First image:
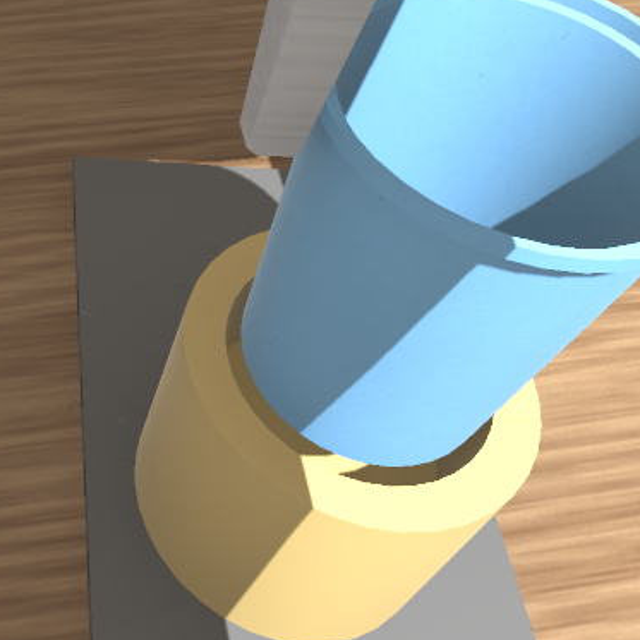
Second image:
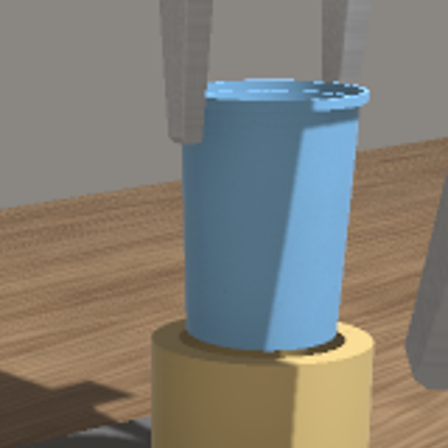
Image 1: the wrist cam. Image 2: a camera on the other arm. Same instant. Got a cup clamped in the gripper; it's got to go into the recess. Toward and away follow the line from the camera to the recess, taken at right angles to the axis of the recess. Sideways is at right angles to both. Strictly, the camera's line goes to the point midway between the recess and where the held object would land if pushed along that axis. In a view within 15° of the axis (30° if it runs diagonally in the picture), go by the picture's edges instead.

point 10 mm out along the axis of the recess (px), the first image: (382, 319)
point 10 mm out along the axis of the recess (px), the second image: (262, 291)
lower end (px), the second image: (260, 328)
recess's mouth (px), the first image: (357, 360)
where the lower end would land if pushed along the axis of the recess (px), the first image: (356, 359)
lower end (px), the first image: (361, 352)
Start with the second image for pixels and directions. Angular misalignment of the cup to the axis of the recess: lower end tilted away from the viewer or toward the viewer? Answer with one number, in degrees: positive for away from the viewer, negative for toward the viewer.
2.9
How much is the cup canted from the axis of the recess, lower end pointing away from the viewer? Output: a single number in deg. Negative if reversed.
2.9
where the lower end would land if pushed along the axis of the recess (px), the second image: (260, 337)
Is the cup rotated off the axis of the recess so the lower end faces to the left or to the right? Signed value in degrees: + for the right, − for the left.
-0.7
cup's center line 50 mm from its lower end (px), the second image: (269, 92)
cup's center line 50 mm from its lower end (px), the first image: (520, 95)
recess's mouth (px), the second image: (261, 337)
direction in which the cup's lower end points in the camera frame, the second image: [0.02, 0.95, 0.30]
